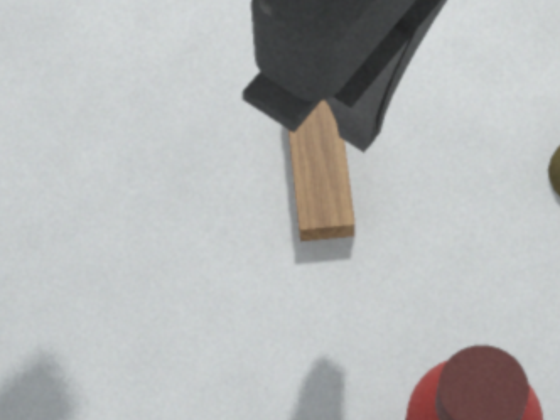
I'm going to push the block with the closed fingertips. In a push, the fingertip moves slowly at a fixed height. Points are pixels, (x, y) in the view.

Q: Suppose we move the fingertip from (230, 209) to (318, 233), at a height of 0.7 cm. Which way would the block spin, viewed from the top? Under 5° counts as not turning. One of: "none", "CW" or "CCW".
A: CCW
